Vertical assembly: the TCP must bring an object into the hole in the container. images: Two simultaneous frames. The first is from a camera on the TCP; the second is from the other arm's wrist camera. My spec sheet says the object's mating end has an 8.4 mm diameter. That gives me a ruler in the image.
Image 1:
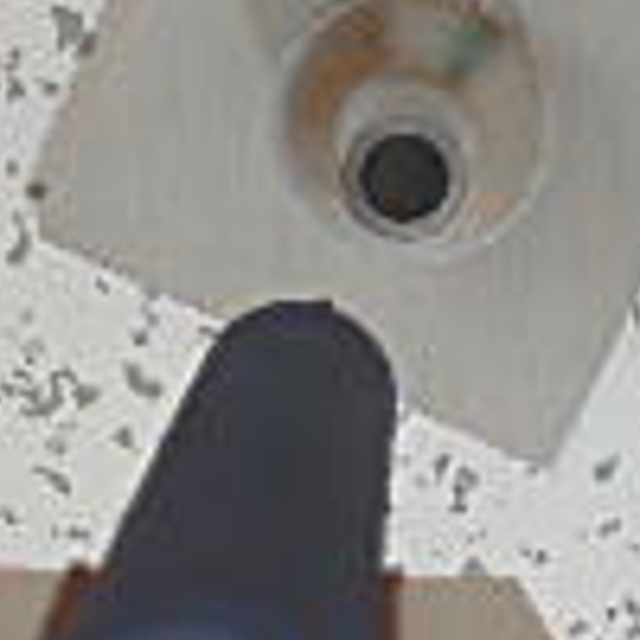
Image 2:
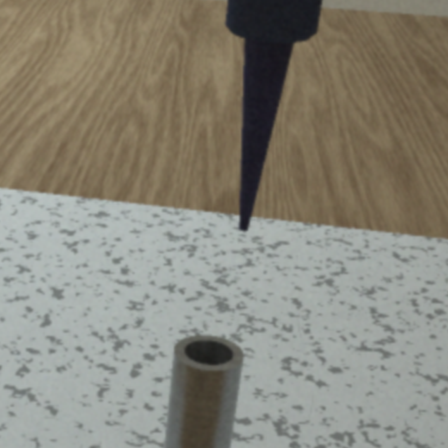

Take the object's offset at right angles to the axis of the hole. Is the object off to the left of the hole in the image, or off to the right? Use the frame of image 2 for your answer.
It's off to the right.

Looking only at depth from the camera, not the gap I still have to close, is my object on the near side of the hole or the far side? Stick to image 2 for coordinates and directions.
It's on the far side.

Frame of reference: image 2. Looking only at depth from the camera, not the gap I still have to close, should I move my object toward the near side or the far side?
Toward the near side.

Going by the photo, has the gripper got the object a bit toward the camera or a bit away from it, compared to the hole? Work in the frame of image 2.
A bit away from the camera, 10.8 mm.
